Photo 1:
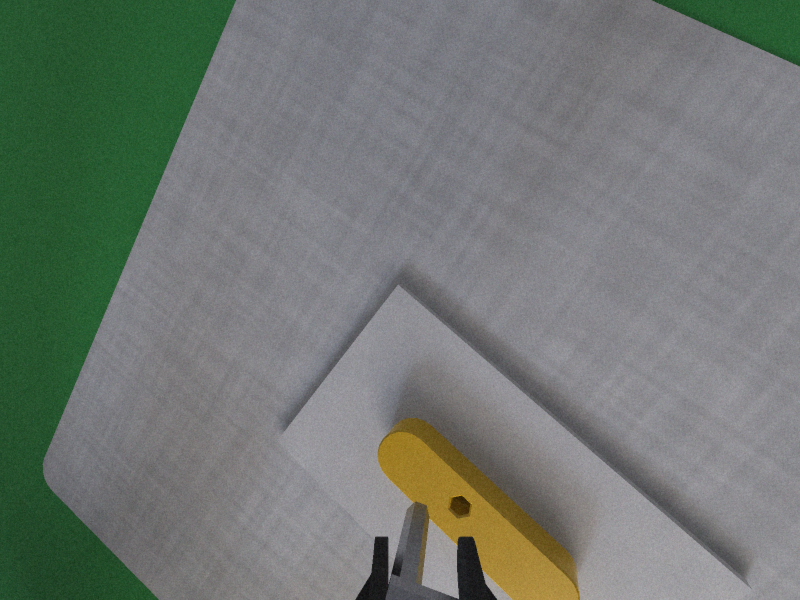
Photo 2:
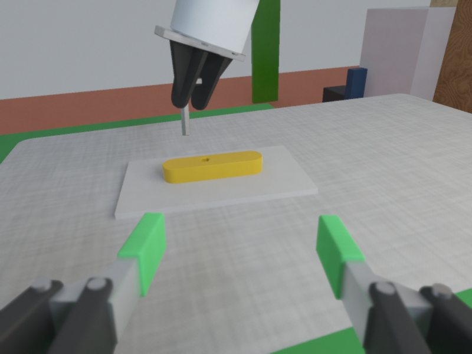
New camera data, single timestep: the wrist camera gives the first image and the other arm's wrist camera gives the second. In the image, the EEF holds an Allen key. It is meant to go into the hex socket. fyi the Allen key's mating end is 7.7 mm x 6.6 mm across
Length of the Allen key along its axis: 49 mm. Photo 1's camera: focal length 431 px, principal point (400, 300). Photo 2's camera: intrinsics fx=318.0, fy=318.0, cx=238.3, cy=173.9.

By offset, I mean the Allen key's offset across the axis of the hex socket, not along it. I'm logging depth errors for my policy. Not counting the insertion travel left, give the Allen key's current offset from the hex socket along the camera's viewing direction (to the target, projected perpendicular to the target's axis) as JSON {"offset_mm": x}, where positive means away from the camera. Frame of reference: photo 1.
{"offset_mm": -6.3}

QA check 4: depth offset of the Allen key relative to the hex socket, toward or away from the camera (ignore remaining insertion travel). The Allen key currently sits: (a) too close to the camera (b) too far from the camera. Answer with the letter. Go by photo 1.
a

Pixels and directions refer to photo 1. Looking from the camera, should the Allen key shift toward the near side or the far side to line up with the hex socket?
Far side

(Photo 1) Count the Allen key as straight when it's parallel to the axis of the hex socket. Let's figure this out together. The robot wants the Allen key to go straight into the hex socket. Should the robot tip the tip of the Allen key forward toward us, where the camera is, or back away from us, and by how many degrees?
Forward toward us, 12.0 degrees.

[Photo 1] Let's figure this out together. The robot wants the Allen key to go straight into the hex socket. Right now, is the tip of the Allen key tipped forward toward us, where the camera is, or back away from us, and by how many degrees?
Back away from us, 12.0 degrees.

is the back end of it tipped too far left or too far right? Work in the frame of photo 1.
right

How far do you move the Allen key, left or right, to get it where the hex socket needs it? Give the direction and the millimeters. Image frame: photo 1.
12.3 mm right

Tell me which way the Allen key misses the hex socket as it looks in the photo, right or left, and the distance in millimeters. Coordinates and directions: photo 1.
Left, 12.3 millimeters

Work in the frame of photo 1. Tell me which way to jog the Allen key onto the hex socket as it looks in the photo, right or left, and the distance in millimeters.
Right, 12.3 millimeters
